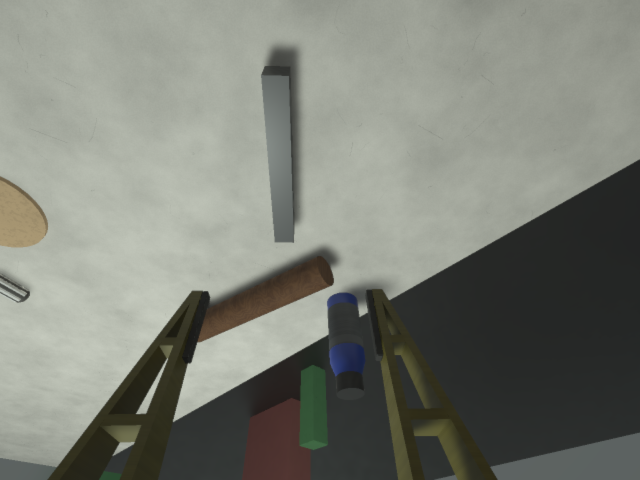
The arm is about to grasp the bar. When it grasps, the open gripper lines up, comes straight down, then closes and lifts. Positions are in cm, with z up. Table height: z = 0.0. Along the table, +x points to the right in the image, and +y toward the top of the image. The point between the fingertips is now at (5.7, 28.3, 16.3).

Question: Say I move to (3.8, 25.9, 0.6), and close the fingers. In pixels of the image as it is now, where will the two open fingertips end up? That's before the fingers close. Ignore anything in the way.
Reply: (236, 163) and (316, 163)

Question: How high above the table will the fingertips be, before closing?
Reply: 0.6 cm

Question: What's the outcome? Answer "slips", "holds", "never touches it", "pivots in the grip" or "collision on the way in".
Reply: holds
